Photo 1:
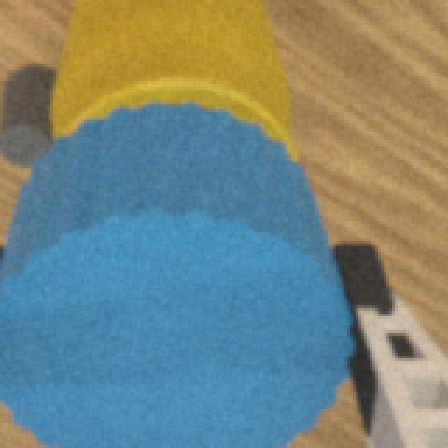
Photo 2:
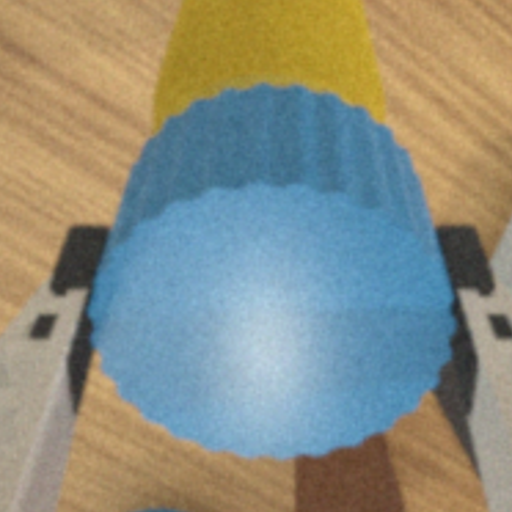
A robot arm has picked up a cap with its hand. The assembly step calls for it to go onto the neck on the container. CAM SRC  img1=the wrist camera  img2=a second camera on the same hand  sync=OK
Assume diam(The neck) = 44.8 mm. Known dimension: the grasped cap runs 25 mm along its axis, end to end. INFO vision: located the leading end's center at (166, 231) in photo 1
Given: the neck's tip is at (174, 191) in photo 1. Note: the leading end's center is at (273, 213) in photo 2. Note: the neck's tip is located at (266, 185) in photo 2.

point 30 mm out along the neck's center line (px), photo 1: (179, 329)
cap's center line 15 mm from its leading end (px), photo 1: (167, 301)
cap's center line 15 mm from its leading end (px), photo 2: (272, 279)
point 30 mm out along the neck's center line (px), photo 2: (261, 315)
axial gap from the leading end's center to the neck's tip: 9.0 mm
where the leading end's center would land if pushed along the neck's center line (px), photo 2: (274, 180)
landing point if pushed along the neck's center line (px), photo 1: (165, 196)
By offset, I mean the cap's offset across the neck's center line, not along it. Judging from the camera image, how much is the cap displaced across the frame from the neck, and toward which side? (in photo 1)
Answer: 1.5 mm toward the left
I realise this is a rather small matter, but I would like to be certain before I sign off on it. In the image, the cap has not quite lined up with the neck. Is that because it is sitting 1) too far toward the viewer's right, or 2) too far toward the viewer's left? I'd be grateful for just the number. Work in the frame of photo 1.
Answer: 2
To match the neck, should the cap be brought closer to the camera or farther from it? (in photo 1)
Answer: Closer
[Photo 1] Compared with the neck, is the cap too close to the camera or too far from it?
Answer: Too far
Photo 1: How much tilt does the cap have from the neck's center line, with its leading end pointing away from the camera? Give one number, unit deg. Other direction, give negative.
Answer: 0
